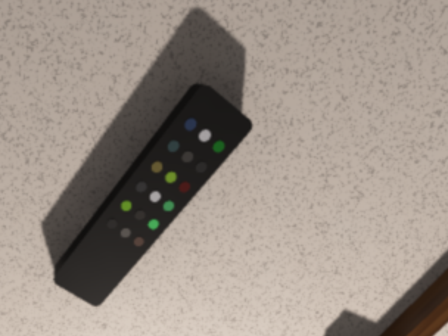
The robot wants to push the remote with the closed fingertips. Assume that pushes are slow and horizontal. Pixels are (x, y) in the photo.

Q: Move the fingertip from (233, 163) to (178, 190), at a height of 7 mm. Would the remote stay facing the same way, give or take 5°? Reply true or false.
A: false
